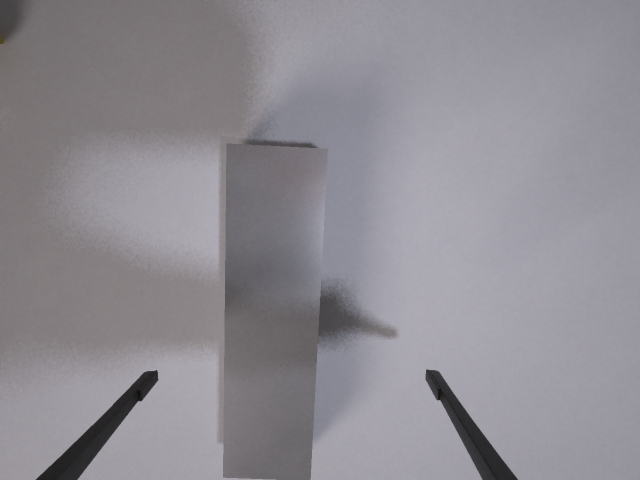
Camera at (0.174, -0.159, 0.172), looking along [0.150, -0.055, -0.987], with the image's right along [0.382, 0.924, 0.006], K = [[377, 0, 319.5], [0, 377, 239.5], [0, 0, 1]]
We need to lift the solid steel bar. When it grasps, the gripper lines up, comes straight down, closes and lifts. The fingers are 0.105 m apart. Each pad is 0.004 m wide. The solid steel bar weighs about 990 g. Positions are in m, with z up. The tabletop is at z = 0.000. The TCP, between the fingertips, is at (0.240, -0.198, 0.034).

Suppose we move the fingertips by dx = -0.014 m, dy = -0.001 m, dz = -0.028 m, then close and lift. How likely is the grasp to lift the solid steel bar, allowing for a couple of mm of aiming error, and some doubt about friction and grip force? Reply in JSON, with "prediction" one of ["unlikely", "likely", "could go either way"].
{"prediction": "likely"}
